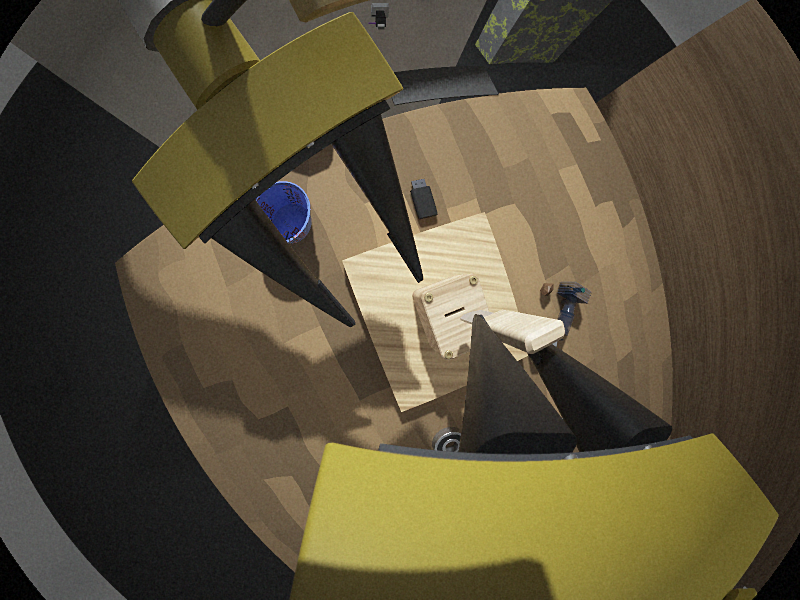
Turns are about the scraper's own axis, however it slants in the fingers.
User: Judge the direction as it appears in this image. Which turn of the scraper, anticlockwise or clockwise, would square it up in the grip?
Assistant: Clockwise
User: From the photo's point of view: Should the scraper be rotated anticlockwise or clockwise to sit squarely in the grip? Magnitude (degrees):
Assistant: 32° clockwise
